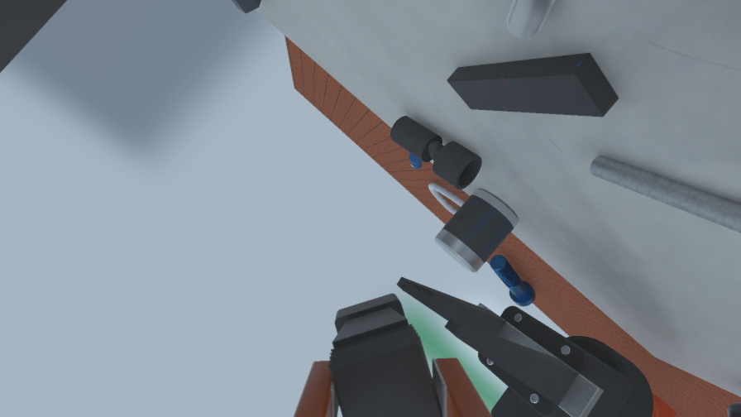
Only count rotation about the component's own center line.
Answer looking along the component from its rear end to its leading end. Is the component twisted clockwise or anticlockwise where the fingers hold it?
Anticlockwise
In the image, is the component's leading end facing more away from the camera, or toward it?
Away
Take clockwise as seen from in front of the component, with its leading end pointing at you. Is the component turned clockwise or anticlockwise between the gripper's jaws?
Clockwise
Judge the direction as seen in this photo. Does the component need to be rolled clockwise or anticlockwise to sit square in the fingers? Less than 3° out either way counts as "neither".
Clockwise
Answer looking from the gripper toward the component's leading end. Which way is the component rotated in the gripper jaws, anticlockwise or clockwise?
Anticlockwise
